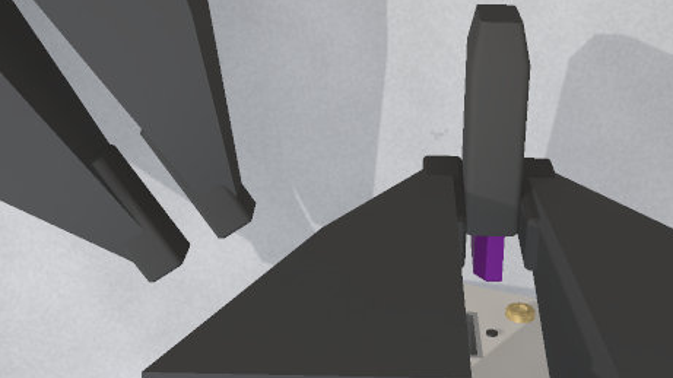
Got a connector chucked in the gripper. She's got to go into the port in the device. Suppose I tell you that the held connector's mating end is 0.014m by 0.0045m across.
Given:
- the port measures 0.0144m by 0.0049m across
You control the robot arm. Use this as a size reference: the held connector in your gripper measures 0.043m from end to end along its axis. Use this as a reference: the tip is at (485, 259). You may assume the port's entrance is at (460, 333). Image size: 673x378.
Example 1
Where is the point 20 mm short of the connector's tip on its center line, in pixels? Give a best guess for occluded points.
(491, 150)
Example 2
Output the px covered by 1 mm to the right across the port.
6.0
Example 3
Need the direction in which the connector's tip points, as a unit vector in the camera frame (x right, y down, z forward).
[-0.03, 0.95, 0.31]
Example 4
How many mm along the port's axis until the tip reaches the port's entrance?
11.8 mm
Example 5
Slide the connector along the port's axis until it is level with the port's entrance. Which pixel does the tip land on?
(481, 324)
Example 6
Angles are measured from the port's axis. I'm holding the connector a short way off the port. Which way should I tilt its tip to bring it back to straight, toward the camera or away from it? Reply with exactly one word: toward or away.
toward
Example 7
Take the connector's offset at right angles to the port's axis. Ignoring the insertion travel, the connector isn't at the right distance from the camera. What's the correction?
Bring it closer to the camera.
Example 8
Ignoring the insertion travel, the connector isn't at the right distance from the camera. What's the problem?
It's too far from the camera.
